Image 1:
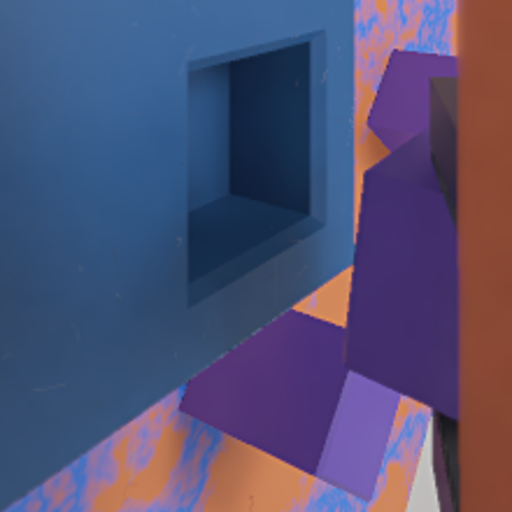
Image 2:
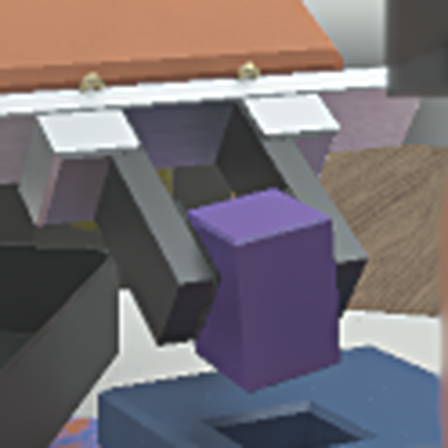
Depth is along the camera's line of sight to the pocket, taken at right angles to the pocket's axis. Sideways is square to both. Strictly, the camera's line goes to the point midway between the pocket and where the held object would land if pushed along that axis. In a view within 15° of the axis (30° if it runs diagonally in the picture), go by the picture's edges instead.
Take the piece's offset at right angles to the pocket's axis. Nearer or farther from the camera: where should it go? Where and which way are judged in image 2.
farther
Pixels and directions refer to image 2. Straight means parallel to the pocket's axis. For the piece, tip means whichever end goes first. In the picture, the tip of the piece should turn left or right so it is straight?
left
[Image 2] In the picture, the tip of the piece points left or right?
right
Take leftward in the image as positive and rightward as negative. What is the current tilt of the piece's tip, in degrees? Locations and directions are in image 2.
-3.8°
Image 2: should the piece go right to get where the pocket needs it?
yes
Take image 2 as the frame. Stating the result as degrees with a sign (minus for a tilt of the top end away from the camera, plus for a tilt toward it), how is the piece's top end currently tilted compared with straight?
+8.9°
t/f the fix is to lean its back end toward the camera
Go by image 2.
false
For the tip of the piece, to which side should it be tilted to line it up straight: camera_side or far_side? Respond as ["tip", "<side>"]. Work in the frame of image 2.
["tip", "camera_side"]
